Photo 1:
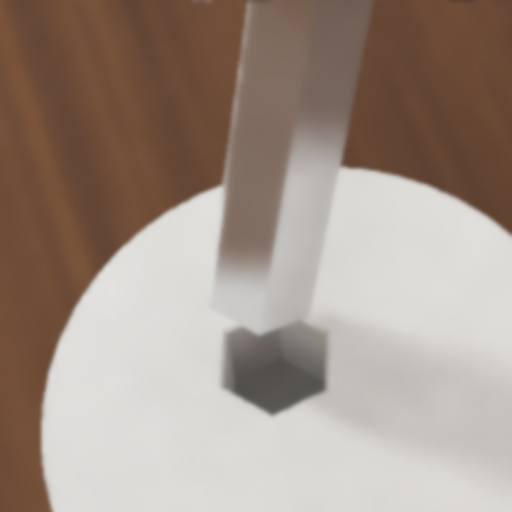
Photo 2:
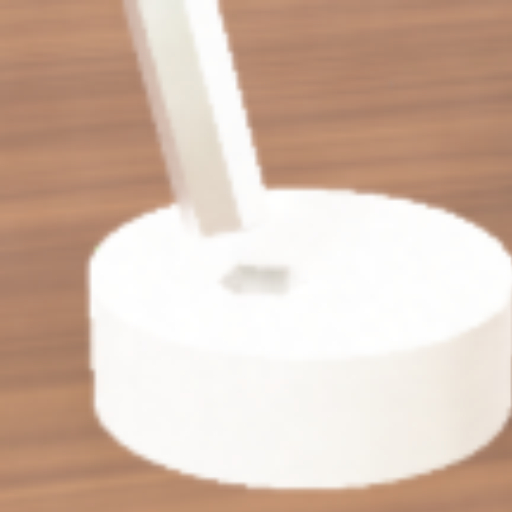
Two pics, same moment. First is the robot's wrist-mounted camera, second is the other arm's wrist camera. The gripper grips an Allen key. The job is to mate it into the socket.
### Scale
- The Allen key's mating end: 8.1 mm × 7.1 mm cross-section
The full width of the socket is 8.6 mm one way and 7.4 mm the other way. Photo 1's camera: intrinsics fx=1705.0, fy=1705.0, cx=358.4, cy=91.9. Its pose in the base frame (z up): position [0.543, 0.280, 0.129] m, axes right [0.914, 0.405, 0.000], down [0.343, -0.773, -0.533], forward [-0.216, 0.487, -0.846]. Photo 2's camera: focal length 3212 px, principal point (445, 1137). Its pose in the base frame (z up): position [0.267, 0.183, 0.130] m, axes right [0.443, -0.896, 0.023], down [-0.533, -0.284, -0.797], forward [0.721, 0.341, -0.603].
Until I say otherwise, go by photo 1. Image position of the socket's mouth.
(275, 359)
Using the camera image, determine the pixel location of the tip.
(259, 294)
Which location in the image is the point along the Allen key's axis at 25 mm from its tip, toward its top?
(303, 31)
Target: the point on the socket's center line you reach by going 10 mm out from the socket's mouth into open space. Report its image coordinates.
(269, 300)
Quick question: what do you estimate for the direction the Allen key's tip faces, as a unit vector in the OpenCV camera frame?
[-0.15, 0.73, 0.67]
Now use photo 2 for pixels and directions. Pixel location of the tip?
(228, 230)
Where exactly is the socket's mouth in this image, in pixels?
(260, 279)
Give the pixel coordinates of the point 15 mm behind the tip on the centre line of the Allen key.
(185, 65)
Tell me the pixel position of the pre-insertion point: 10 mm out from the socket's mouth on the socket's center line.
(259, 174)
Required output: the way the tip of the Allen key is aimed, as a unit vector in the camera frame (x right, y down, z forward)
[0.23, 0.86, 0.45]
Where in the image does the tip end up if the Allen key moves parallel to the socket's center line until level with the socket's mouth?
(229, 282)
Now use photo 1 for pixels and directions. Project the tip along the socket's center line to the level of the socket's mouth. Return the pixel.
(263, 323)
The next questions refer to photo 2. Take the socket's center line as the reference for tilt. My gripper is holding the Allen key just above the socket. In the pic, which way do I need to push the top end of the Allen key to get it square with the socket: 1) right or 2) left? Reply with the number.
1
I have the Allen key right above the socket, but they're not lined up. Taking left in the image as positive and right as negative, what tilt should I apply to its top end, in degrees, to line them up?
-14°
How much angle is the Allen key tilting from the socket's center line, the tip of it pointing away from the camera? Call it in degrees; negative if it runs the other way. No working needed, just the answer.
-10
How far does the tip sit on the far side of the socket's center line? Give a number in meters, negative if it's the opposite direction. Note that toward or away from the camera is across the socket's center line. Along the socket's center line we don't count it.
-0.001
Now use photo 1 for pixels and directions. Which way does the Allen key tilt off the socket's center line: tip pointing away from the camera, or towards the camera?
towards
